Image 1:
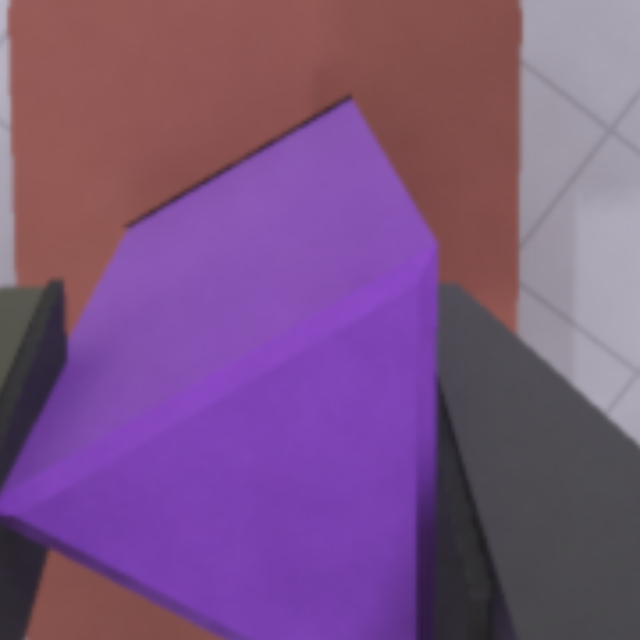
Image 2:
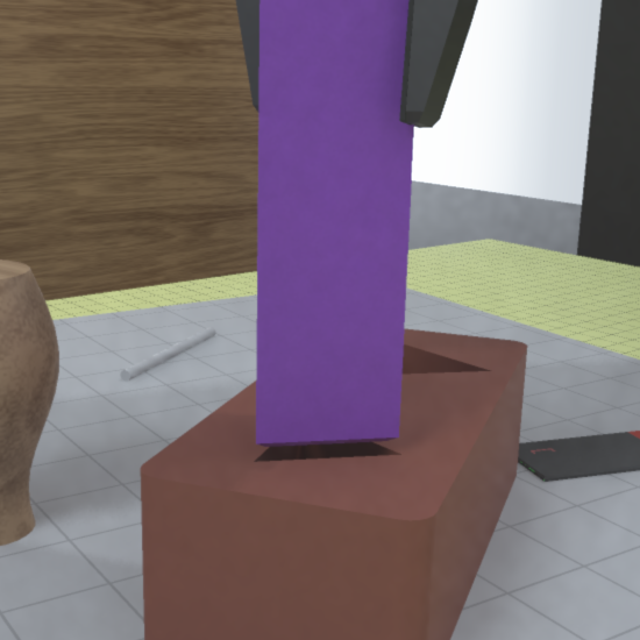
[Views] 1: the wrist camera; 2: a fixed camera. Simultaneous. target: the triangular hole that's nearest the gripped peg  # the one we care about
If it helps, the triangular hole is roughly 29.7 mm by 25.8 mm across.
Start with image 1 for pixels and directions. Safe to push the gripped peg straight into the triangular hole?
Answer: Yes. It's lined up and straight, so push it straight in.
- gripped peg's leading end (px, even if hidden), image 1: (277, 226)
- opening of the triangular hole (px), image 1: (276, 225)
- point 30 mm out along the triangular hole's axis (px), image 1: (277, 278)
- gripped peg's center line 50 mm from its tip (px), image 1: (279, 330)
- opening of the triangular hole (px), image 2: (320, 442)
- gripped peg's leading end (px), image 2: (319, 431)
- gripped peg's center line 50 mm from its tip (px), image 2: (326, 181)
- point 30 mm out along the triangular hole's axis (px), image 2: (324, 298)
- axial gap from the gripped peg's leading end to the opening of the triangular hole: 2.5 mm
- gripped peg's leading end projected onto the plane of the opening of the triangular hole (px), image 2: (319, 442)
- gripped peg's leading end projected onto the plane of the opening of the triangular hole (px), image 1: (277, 222)
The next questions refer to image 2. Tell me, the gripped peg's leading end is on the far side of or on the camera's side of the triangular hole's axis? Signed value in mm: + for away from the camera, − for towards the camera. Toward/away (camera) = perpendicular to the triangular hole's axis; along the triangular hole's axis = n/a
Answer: -0.2
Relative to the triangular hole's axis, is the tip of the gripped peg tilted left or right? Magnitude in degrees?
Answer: 0.0 deg
